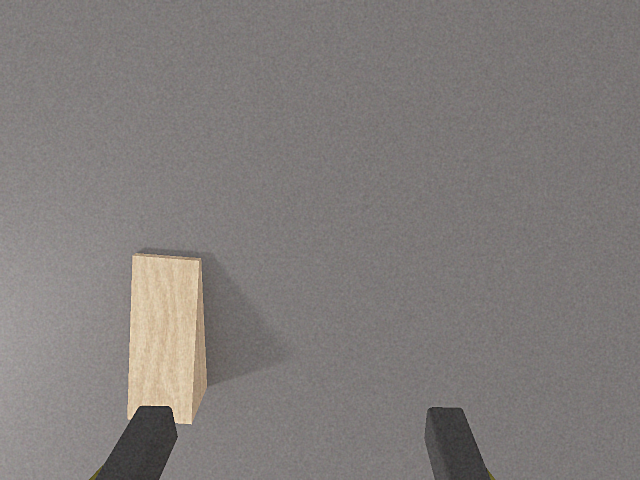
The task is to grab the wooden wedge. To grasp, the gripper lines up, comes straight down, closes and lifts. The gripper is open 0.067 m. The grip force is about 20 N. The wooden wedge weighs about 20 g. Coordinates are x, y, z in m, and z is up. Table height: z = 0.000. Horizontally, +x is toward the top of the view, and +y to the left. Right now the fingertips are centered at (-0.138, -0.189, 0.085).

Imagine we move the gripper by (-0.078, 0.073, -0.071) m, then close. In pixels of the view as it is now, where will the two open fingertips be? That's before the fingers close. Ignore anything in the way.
(108, 422) and (236, 423)

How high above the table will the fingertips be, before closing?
0.014 m

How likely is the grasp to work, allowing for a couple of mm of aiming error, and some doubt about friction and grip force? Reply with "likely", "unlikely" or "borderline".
unlikely

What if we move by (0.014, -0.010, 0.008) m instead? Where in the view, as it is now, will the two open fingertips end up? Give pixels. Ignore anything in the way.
(195, 405) and (480, 406)

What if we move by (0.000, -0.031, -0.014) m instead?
(294, 387) and (520, 387)

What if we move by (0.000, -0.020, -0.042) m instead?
(271, 332) and (455, 332)

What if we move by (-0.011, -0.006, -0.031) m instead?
(228, 376) and (418, 376)

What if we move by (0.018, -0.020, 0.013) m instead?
(233, 409) and (540, 410)

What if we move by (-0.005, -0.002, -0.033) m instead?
(219, 358) and (409, 358)

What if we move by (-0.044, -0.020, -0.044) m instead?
(278, 416) and (440, 417)
